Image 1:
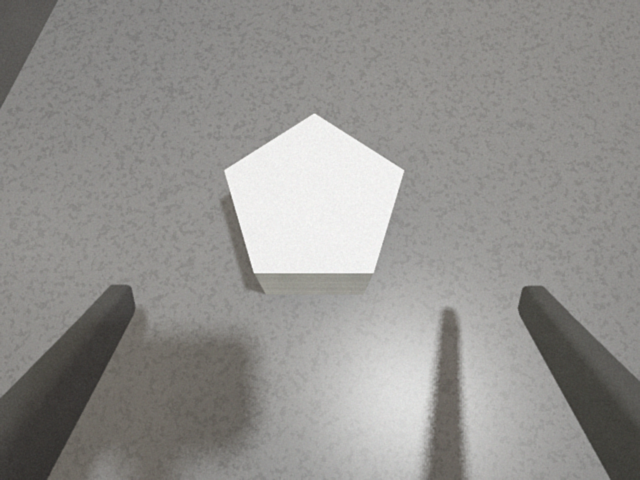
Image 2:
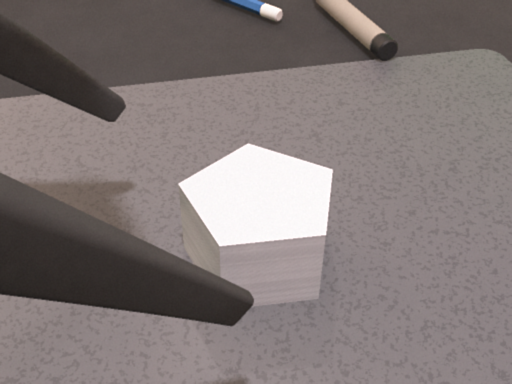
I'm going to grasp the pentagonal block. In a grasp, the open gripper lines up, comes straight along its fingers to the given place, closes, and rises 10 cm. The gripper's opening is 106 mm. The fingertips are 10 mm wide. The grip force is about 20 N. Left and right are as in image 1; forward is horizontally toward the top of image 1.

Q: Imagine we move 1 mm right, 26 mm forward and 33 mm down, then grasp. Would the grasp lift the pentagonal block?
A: Yes.
